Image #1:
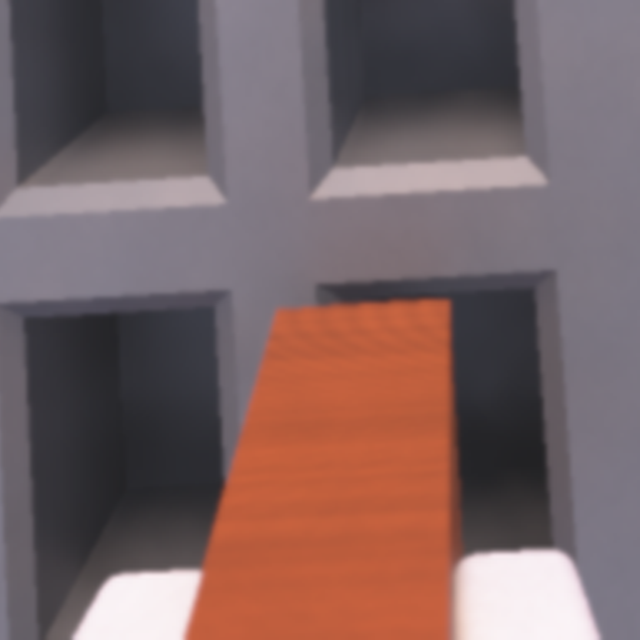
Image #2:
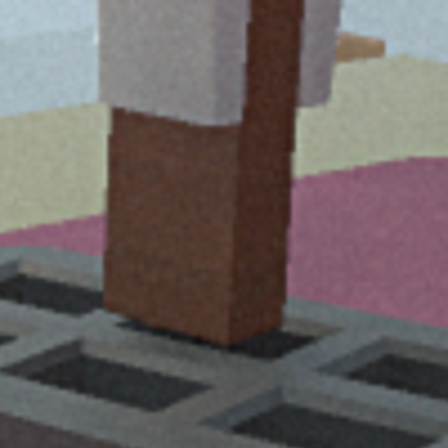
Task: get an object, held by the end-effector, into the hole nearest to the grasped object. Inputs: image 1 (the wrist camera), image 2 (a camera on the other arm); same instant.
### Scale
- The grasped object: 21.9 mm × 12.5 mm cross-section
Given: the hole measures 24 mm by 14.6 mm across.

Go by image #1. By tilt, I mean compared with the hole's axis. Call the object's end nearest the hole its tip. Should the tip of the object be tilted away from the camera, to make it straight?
Yes
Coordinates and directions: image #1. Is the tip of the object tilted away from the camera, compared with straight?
No
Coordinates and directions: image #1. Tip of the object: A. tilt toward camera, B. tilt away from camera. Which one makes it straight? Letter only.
B
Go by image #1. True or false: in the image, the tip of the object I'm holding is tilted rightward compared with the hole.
False
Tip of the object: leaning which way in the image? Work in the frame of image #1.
Left
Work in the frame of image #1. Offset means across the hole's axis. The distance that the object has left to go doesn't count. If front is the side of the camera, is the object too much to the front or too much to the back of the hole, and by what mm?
Too much to the front, 1 mm.
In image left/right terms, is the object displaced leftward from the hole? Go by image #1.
Yes
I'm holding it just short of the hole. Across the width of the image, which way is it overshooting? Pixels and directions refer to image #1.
To the left.
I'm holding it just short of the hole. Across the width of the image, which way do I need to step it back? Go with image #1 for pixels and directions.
To the right.
